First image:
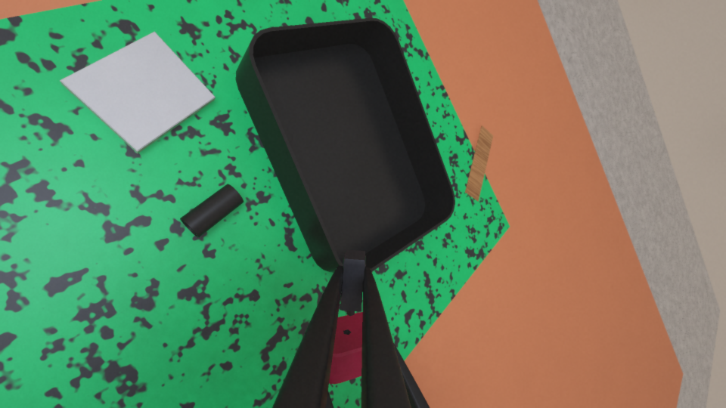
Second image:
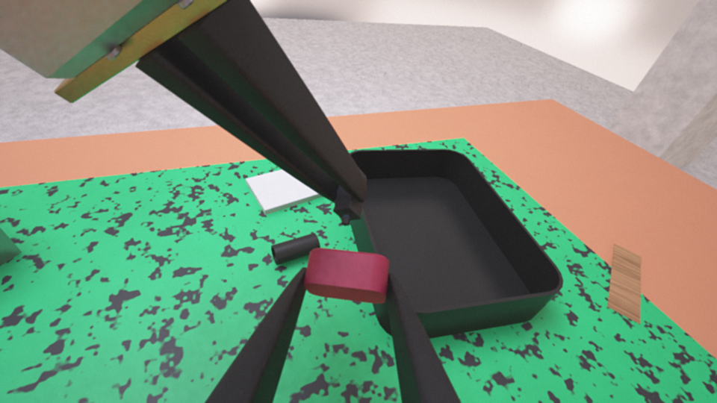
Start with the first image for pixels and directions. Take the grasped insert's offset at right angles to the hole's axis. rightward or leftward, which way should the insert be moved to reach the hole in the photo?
leftward
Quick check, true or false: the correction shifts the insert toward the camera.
False
